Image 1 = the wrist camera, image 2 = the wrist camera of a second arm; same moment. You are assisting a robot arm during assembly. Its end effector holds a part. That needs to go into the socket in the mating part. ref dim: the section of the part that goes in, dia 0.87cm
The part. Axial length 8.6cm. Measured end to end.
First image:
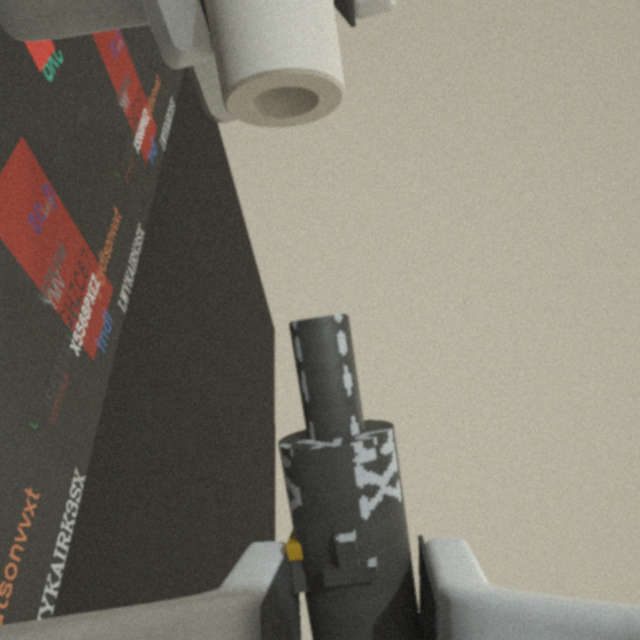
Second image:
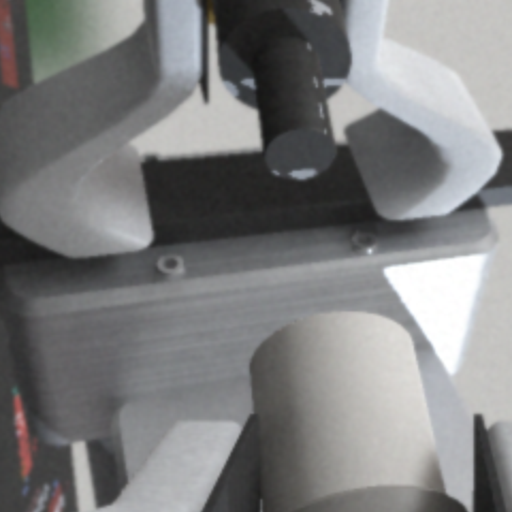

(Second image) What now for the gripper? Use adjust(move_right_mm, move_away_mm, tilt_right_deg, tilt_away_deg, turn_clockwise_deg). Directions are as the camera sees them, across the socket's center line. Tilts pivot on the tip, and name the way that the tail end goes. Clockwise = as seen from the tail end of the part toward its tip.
adjust(0.0, 0.1, 0, 0, 0)
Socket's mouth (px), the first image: (285, 103)
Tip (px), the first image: (318, 317)
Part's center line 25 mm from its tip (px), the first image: (344, 485)
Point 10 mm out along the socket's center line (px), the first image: (297, 183)
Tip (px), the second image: (300, 155)
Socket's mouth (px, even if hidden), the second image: (331, 357)
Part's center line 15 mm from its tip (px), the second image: (287, 73)
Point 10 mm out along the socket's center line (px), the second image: (319, 276)
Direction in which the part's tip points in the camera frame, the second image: [0.18, 0.74, -0.65]
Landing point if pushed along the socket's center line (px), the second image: (331, 356)
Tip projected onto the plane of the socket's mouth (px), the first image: (285, 103)
